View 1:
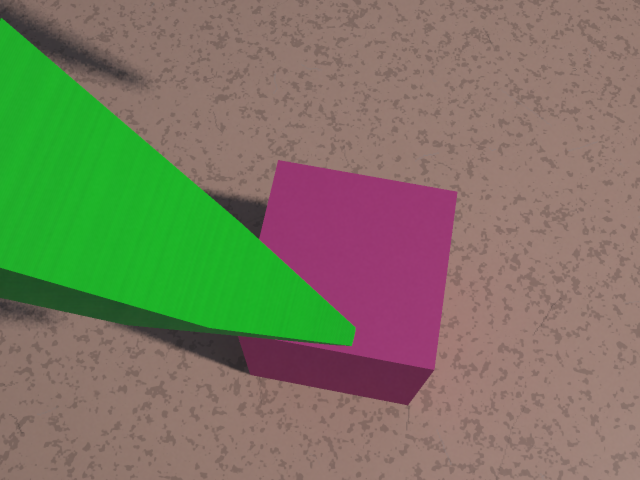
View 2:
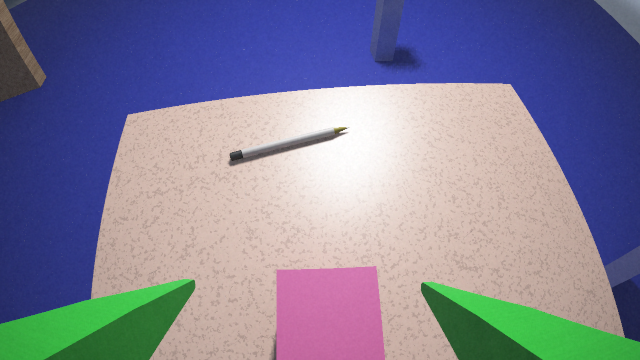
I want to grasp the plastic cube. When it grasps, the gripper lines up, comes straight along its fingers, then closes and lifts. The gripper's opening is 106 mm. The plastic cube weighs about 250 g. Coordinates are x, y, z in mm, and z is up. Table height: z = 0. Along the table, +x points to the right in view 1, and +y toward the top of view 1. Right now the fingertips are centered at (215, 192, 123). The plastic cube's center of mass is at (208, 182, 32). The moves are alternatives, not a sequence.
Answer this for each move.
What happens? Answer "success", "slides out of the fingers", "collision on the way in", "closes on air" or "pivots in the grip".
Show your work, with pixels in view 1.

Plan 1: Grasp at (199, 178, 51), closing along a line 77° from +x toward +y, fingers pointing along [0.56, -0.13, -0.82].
Open fingertips: (289, 431) and (355, 155)
Their height above the table: 51 mm
Way in: clear.
The fingers overlap it by 18 mm from their tips.
Width at the pads: 65 mm
Once gripped, the pads press on it head-on.
Weight: about 250 g
Center of mass: (346, 289)
The pads can hold that.
Answer: success

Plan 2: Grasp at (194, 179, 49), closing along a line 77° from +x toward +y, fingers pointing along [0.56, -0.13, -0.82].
Open fingertips: (275, 430) and (342, 156)
Their height above the table: 49 mm
Way in: clear.
The fingers overlap it by 21 mm from their tips.
Width at the pads: 65 mm
Once gripped, the pads press on it head-on.
Weight: about 250 g
Center of mass: (346, 289)
The pads can hold that.
Answer: success

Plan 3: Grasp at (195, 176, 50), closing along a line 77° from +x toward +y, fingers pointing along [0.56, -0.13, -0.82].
Open fingertips: (277, 438) and (345, 160)
Their height above the table: 50 mm
Way in: clear.
The fingers overlap it by 20 mm from their tips.
Width at the pads: 65 mm
Once gripped, the pads press on it head-on.
Weight: about 250 g
Center of mass: (346, 289)
The pads can hold that.
Answer: success

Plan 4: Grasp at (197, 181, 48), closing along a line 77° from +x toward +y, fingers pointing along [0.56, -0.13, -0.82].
Open fingertips: (283, 424) and (349, 153)
Their height above the table: 48 mm
Way in: clear.
The fingers overlap it by 22 mm from their tips.
Width at the pads: 65 mm
Once gripped, the pads press on it head-on.
Weight: about 250 g
Center of mass: (346, 289)
The pads can hold that.
Answer: success

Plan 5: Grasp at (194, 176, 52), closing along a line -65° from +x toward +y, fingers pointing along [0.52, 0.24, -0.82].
Open fingertips: (251, 166) and (378, 426)
Their height above the table: 52 mm
Way in: clear.
The fingers overlap it by 17 mm from their tips.
They meet a corner or a slope.
That's too steep for friction to hold.
Answer: slides out of the fingers

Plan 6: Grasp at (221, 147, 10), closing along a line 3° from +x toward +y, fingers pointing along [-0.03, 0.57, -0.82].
Open fingertips: (241, 399) and (511, 386)
Their height above the table: 10 mm
Way in: clear.
The fingers overlap it by 9 mm from their tips.
They meet a corner or a slope.
That's too steep for friction to hold.
Answer: slides out of the fingers
